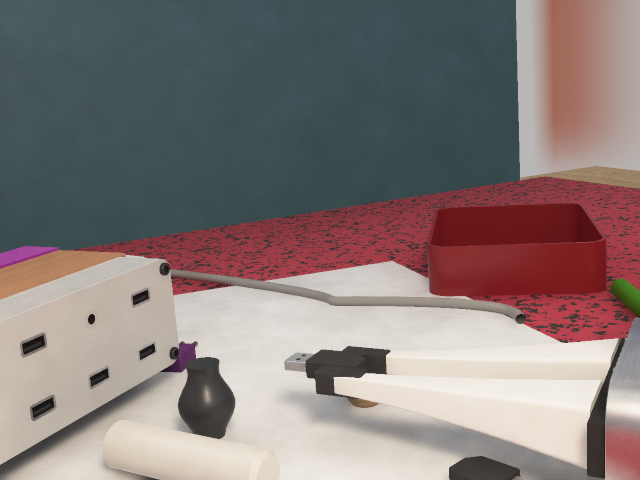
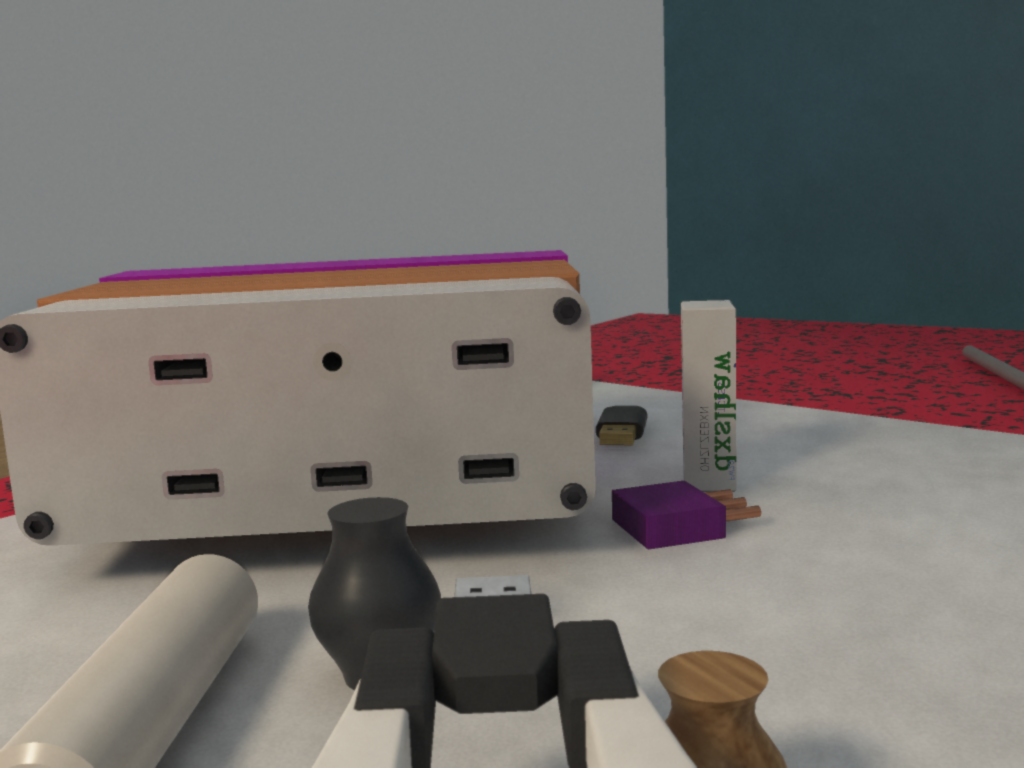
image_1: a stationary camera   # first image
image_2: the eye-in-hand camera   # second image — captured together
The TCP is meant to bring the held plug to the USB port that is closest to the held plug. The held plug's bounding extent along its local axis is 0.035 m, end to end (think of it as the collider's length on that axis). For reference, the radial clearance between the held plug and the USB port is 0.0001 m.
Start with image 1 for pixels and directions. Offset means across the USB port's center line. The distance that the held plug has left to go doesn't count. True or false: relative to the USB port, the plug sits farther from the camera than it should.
False

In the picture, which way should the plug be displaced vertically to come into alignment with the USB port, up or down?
Down

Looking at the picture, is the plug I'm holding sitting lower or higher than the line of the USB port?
higher
